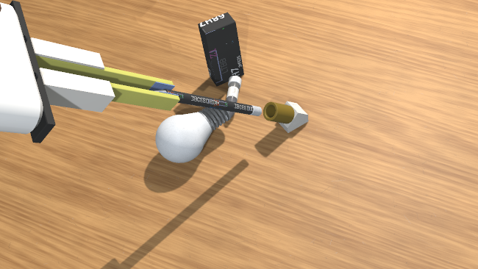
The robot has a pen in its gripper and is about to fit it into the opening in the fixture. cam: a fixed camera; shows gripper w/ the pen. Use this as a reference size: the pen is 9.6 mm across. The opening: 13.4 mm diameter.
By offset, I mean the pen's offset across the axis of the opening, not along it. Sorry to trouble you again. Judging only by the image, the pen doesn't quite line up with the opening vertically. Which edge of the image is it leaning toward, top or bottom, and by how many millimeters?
Bottom, 2 mm

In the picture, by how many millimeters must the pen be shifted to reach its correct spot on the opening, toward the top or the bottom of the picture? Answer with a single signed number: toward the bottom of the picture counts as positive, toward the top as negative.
-2 mm
